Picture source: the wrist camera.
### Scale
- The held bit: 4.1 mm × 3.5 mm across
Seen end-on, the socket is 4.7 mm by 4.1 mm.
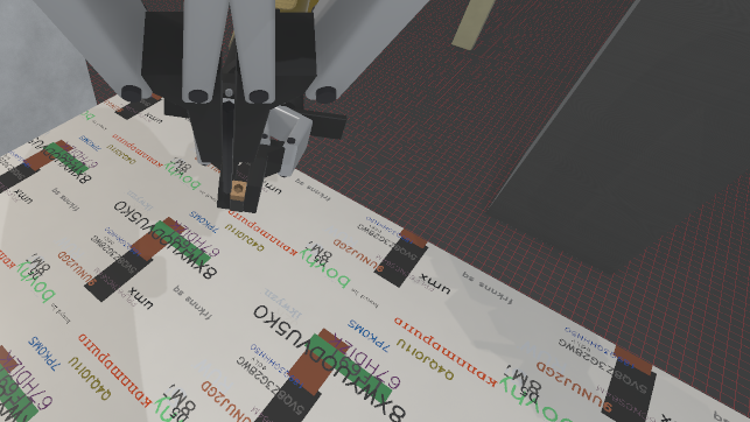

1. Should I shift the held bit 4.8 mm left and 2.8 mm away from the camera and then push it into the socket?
No. That move goes the wrong way. Move the held bit 4.8 mm right and 2.8 mm away from the camera. Then slide it straight in.
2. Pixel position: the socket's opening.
(238, 188)
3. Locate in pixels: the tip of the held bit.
(227, 190)
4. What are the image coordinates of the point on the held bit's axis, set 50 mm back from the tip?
(228, 134)
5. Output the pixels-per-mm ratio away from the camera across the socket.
2.1
